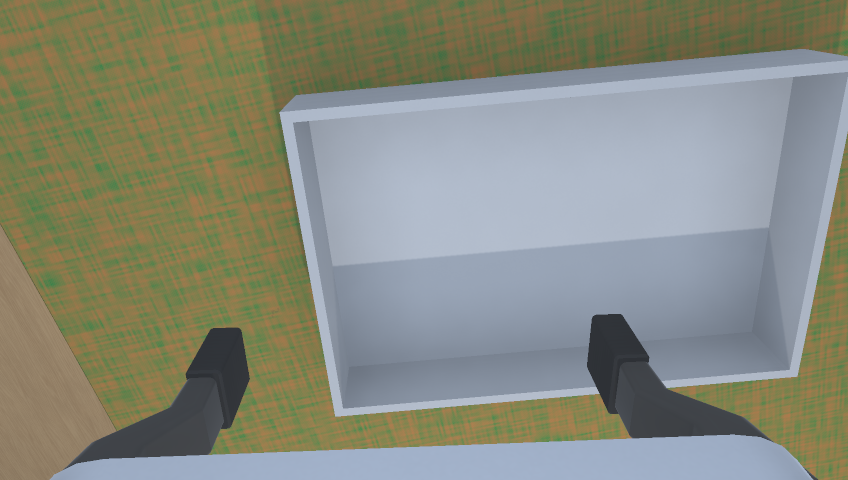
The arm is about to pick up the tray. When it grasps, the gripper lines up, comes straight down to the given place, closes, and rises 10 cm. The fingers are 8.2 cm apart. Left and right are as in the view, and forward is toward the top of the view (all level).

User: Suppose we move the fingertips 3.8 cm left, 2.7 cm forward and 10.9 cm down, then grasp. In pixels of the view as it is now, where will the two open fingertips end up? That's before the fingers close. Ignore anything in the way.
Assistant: (209, 133) and (421, 126)

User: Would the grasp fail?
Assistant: No.
